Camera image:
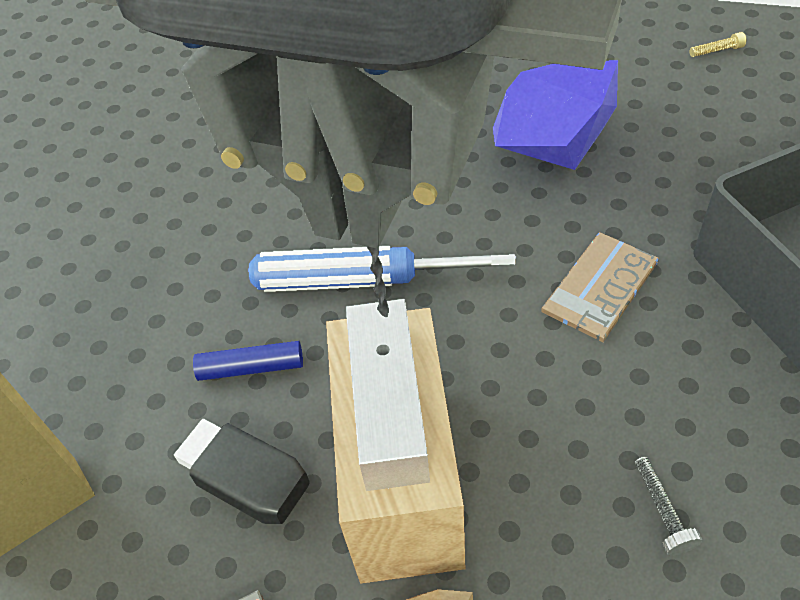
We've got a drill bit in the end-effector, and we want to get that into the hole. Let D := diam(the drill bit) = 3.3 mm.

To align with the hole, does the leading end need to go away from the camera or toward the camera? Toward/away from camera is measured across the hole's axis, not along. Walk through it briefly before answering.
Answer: Leading end at [383, 313], hole at [382, 349]
Gap along the axis ≈ 18.6 mm
Pushed straight in, it lands at [389, 351]
Its miss has a component of 2.9 px toward the camera
Scale that way ≈ 2.79 px/mm
Offset = 2.9 / 2.79 = 1.0 mm
=> away
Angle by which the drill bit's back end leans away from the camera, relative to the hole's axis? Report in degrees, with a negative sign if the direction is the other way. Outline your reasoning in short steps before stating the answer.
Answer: Leading end at [383, 313]
20 mm back along its center line: [376, 265]
If it were straight, that would be at [376, 267]
The difference has a component of 1.5 px away from the camera
At about 2.95 px/mm, that's 1.5 / 2.95 = 0.5 mm
Its back end leans asin(0.5 / 20) = 1° that way, so its leading end points toward the camera
=> 1
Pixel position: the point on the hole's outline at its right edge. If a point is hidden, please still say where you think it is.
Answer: [389, 348]
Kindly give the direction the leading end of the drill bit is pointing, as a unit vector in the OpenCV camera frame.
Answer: [0.08, 0.63, 0.77]
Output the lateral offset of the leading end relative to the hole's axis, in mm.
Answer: 2.1 mm
